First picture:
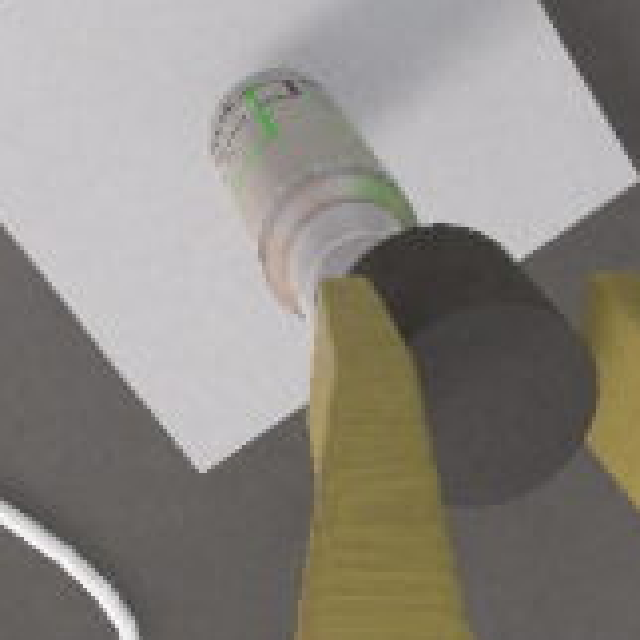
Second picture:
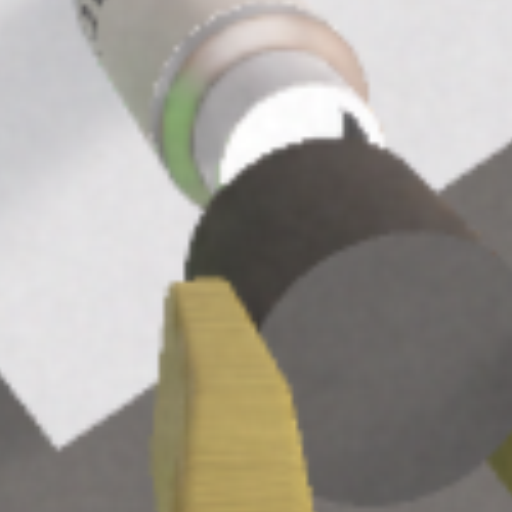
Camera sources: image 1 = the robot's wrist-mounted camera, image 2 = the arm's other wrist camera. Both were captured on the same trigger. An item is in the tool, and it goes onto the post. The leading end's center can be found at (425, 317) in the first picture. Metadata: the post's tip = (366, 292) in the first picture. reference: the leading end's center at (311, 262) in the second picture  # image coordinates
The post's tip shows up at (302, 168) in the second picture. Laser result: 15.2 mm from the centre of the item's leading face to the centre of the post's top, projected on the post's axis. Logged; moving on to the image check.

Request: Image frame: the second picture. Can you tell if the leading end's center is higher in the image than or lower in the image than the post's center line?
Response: Lower

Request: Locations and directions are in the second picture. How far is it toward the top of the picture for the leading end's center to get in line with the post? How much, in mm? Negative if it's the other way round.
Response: 2.7
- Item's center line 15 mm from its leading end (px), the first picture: (464, 376)
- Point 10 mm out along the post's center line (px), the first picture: (386, 325)
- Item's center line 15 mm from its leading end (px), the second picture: (363, 334)
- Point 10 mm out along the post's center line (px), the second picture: (333, 206)
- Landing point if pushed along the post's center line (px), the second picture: (267, 201)
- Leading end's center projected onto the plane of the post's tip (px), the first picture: (392, 267)
